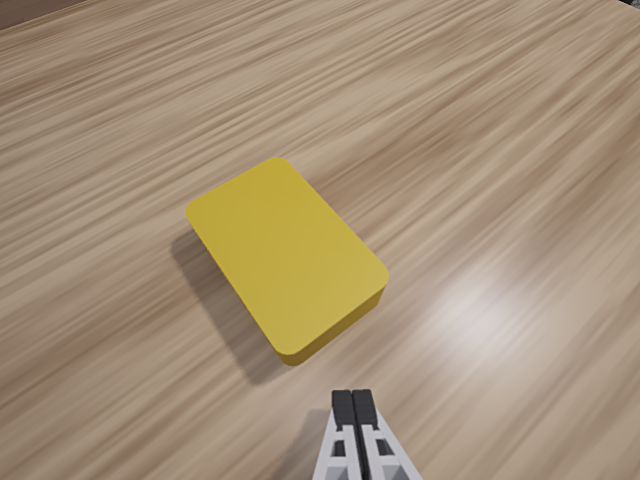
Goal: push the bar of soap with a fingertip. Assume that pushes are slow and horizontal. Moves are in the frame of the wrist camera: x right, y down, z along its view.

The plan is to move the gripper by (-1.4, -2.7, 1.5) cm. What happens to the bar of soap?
It slides along with almost no turn.
